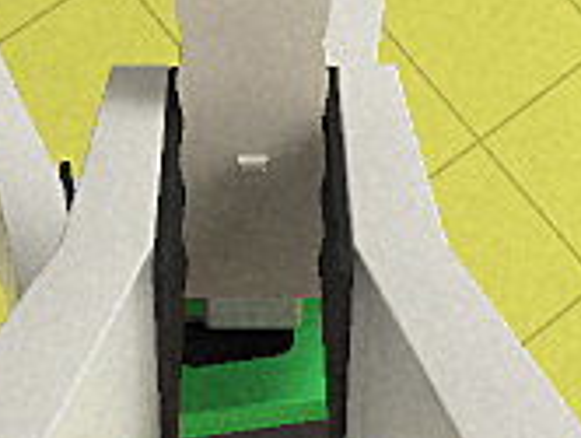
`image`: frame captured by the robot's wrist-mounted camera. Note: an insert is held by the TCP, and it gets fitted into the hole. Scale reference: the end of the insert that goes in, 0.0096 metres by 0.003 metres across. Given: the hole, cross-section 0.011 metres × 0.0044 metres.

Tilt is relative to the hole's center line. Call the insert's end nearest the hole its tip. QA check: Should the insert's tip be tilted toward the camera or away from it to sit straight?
The tip should be tilted 26° away from the camera.
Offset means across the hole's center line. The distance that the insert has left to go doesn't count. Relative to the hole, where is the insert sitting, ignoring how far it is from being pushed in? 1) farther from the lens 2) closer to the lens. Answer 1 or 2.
1
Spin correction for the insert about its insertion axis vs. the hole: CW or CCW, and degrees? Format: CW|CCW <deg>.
CCW 12
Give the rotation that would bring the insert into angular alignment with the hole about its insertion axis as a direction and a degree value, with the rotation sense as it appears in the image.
anticlockwise 12 deg
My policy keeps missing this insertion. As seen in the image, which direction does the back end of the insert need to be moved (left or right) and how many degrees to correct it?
Right, 14 degrees
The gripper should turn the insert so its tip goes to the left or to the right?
So the tip goes to the left.
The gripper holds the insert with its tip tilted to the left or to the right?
The tip is tilted to the right.
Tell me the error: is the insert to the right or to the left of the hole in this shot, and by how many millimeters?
To the right, 1 millimeter
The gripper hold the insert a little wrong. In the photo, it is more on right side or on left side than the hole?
Right side
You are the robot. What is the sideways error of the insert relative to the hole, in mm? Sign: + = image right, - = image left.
+1 mm
